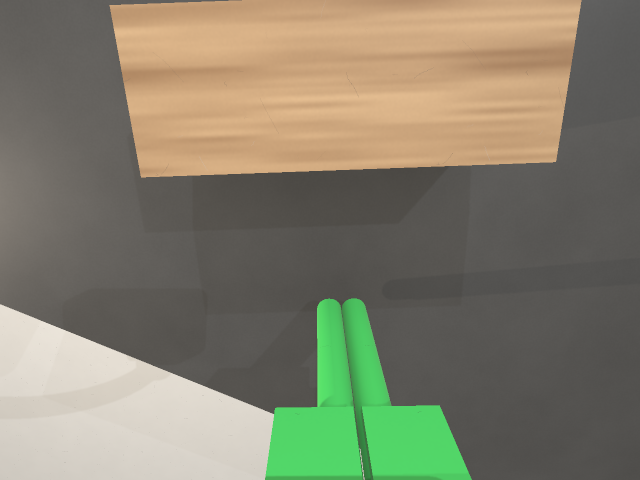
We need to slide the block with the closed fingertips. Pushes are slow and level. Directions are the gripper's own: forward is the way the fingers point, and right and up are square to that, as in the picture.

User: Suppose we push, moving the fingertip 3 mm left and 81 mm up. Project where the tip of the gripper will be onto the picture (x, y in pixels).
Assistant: (335, 109)

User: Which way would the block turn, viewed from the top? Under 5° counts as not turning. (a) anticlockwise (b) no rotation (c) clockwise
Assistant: b
